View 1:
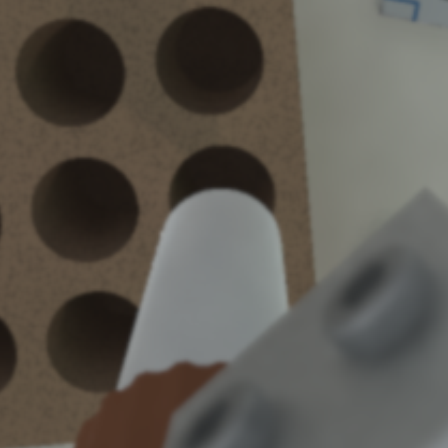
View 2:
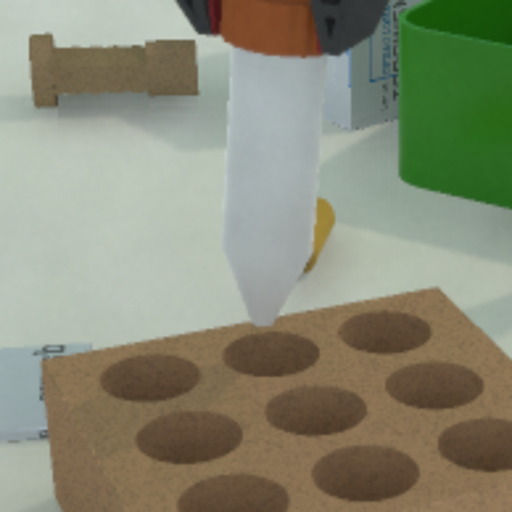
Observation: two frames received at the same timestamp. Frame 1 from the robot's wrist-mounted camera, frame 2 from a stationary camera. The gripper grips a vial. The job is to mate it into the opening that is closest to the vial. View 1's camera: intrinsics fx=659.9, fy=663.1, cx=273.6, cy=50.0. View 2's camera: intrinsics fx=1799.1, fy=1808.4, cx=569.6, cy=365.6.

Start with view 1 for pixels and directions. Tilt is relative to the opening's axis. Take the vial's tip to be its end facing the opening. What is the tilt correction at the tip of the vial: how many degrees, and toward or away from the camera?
6° away from the camera
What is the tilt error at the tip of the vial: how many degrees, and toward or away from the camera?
6° toward the camera
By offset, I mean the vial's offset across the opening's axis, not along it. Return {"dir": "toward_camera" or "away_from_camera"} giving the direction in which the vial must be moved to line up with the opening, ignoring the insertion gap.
{"dir": "away_from_camera"}
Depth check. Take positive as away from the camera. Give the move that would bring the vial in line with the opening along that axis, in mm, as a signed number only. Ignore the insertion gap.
+2.0
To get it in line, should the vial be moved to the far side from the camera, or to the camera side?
To the far side from the camera, 2.0 mm.
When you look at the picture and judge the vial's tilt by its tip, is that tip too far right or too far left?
The tip is too far left.
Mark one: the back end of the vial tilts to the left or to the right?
right
